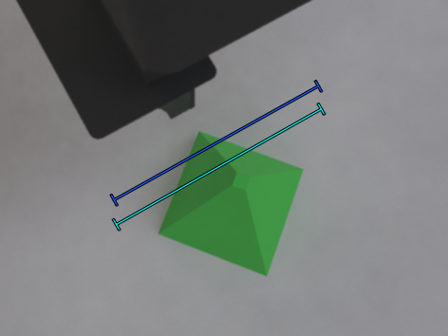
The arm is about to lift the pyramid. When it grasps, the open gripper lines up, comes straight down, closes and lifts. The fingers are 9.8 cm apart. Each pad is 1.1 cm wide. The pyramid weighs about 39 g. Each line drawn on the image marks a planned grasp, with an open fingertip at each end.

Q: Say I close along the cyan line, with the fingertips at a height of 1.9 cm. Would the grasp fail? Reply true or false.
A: true
